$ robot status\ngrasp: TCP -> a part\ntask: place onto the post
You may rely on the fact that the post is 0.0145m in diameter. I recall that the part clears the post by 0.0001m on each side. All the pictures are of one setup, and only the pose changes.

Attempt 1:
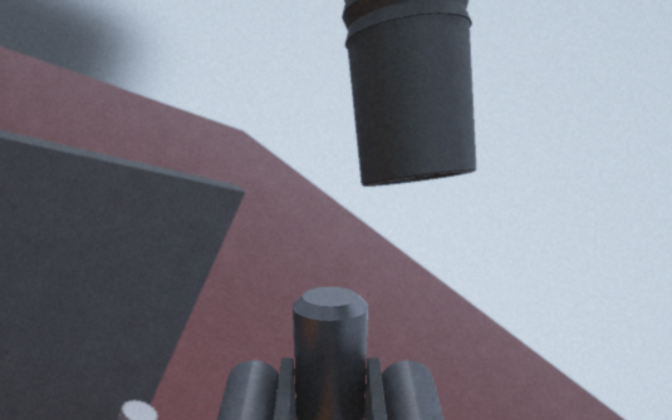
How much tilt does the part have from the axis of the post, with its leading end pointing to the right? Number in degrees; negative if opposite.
+7.8

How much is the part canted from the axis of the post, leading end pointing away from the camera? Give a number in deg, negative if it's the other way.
-12.6

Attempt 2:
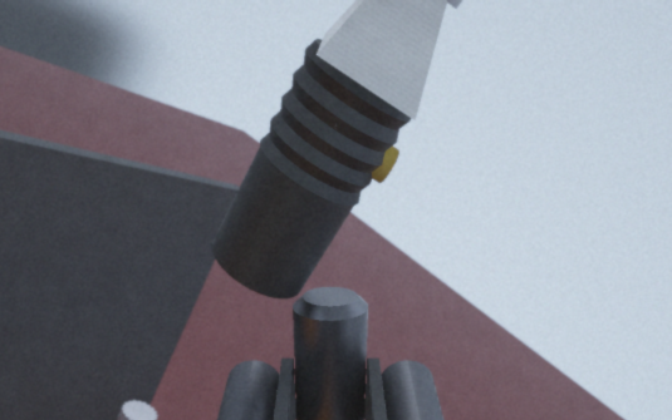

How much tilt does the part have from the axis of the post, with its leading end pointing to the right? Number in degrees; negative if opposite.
-29.7

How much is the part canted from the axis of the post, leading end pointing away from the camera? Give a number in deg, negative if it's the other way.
+11.4

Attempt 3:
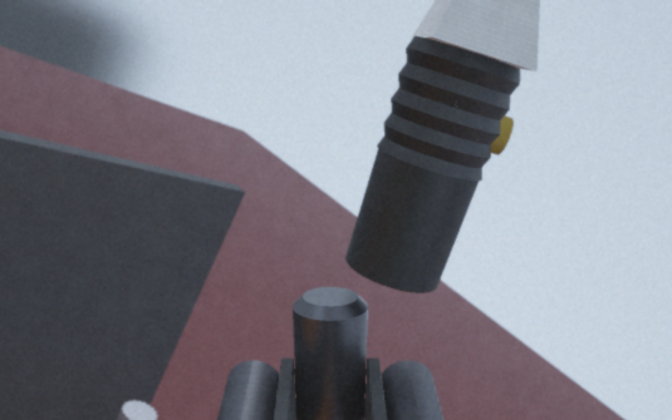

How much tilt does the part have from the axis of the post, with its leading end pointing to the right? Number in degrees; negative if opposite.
-15.6

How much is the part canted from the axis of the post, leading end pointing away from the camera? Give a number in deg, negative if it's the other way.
+1.0

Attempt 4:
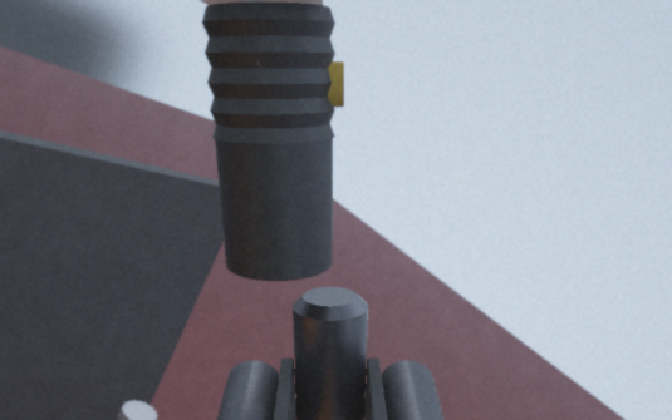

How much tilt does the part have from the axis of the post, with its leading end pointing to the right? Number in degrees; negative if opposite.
0.0

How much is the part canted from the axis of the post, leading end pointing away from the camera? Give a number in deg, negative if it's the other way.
0.0

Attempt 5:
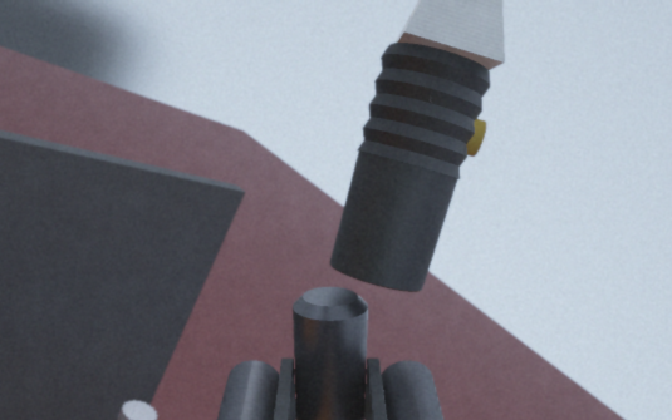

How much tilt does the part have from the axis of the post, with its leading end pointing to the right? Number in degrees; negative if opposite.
-14.3

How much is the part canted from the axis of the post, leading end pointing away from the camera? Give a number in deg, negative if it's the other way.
-8.3

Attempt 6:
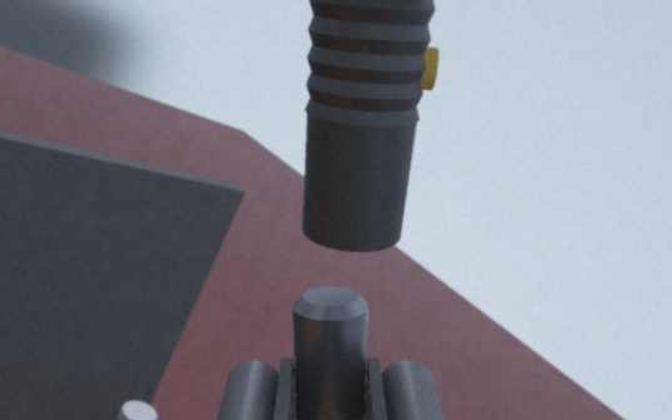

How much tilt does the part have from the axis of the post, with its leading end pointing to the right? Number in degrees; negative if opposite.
-3.9

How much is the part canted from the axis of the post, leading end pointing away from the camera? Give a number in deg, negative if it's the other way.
+6.2

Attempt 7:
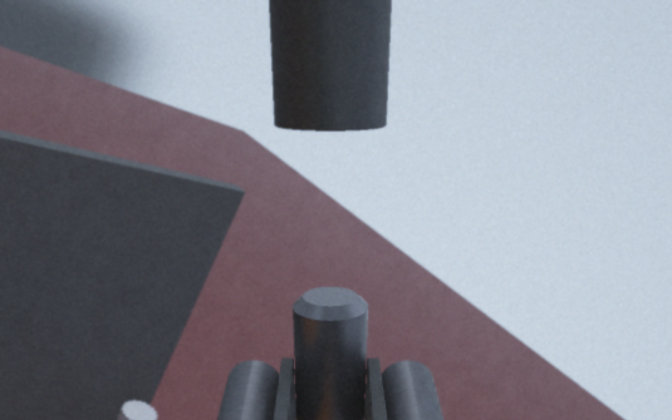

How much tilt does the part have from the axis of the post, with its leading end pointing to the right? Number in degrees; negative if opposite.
0.0

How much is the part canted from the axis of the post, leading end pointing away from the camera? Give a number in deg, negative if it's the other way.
0.0

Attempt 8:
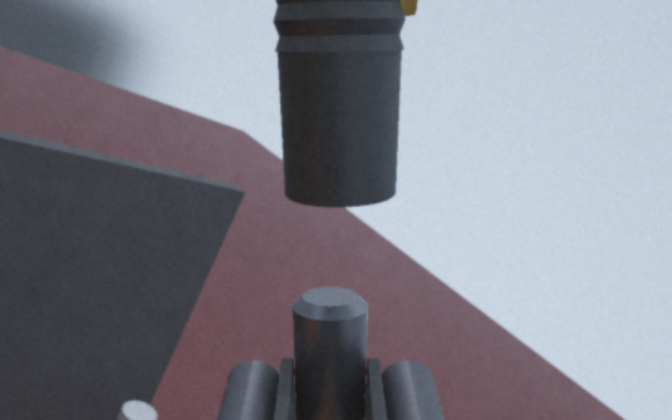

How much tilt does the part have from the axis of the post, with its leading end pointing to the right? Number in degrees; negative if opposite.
+0.9

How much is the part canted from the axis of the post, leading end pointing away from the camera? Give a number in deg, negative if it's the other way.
+1.9
